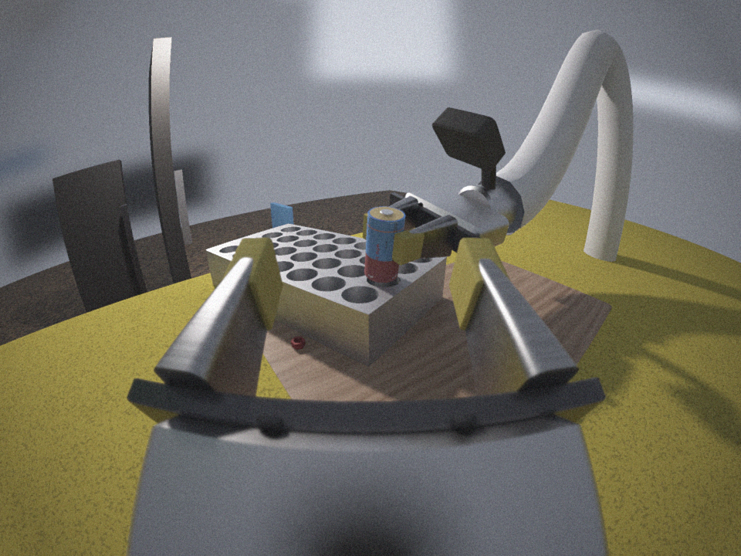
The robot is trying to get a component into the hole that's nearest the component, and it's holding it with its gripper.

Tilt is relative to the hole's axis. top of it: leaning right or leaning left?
right
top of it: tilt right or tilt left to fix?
left
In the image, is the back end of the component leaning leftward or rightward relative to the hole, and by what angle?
Rightward, 3.8°
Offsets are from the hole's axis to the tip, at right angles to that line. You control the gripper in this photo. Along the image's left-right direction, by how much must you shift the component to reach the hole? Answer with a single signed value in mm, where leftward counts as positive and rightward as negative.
-1.9 mm
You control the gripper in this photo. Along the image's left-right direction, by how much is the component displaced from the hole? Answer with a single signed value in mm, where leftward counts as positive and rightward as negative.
+1.9 mm
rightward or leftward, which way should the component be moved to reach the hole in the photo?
rightward
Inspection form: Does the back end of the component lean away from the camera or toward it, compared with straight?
The back end leans 11.2° toward the camera.
